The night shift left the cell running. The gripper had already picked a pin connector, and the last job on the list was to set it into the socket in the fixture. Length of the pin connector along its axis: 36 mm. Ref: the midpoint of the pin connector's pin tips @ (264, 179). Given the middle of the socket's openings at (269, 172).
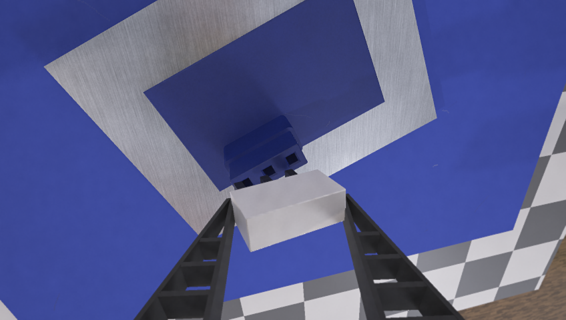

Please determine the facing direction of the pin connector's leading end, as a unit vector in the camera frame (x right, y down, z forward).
[-0.39, -0.32, 0.86]
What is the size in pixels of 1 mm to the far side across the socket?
1.9
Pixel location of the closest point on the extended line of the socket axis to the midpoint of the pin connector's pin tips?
(271, 177)
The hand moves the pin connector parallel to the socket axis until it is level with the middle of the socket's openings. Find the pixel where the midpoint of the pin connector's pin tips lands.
(262, 174)
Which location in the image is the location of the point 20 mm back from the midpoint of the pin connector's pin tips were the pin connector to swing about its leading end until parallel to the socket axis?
(271, 205)
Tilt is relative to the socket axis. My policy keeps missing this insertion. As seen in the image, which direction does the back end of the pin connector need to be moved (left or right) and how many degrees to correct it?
Left, 13 degrees
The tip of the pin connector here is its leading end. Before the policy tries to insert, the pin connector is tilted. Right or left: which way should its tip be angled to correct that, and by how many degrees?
Right, 13 degrees
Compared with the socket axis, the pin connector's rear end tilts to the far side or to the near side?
Near side
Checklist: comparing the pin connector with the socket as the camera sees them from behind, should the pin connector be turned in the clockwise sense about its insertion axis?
No
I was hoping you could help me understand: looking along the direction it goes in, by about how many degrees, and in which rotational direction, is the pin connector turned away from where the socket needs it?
24° clockwise
